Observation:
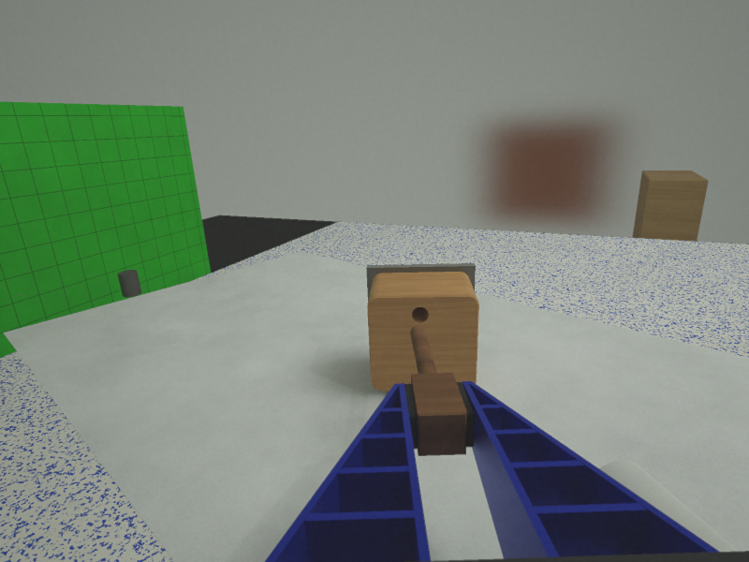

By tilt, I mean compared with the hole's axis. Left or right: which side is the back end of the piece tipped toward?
Right

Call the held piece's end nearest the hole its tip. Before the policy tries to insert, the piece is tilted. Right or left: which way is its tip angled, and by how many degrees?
Left, 4 degrees

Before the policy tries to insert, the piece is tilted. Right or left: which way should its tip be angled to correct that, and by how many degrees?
Right, 4 degrees

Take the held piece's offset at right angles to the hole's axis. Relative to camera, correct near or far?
Near

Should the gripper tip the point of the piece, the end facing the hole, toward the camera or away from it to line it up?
Toward the camera

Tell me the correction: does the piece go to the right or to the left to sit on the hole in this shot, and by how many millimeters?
To the right, 1.6 millimeters

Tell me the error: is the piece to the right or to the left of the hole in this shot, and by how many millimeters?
To the left, 1.6 millimeters
